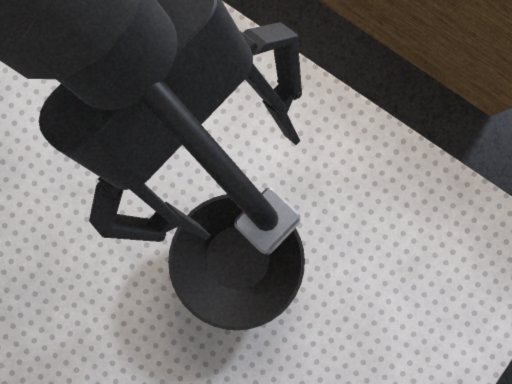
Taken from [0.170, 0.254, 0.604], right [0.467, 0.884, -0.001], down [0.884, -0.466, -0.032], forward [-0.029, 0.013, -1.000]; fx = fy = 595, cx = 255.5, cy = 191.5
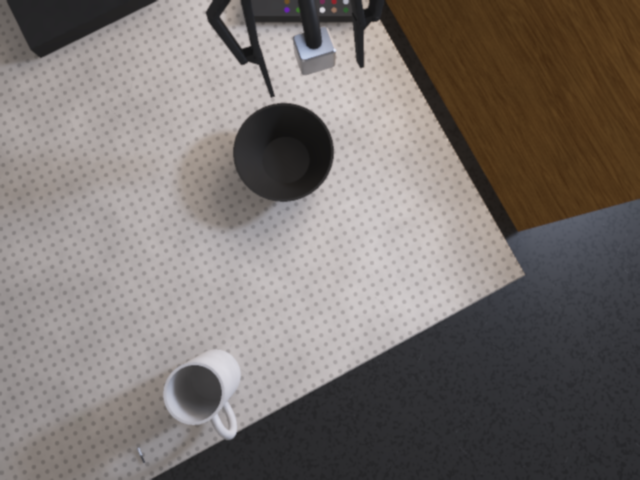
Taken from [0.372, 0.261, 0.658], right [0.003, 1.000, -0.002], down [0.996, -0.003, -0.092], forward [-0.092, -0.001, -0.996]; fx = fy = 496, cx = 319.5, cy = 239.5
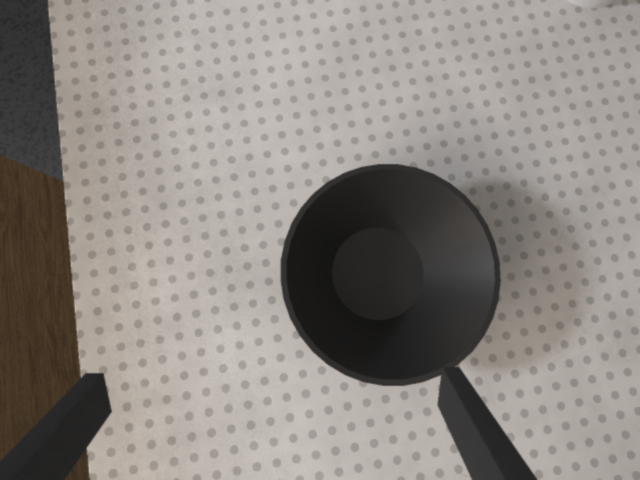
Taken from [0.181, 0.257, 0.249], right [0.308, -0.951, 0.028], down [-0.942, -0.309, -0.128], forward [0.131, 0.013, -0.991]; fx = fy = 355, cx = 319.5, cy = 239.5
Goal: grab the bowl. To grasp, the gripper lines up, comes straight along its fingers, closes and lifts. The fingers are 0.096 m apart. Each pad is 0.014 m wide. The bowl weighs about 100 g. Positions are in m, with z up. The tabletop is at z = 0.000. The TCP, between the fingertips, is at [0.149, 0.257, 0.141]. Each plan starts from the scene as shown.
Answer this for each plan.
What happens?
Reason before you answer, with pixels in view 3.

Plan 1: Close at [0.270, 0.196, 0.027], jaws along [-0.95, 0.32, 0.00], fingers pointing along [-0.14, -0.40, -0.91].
Open fingertips: [399, 242] and [481, 127]
Their height above the table: 0.027 m
Way in: clear.
The fingers overlap it by 0.022 m from their tips.
Width at the pads: 0.019 m
Once gripped, the pads press on it about 25° from head-on.
Weight: about 100 g
Center of mass: [382, 272]
That's more twist than the pads can resist.
Answer: It swings in the fingers, since they grip too far from its center of mass.

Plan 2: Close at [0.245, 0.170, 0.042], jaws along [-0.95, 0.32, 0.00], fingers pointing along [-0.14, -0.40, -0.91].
Open fingertips: [435, 292] and [522, 165]
Their height above the table: 0.042 m
Way in: clear.
The fingers overlap it by 0.006 m from their tips.
Width at the pads: 0.010 m
Once gripped, the pads press on it about 30° from head-on.
Weight: about 100 g
Center of mass: [382, 272]
That's more twist than the pads can resist.
Answer: It swings in the fingers, since they grip too far from its center of mass.
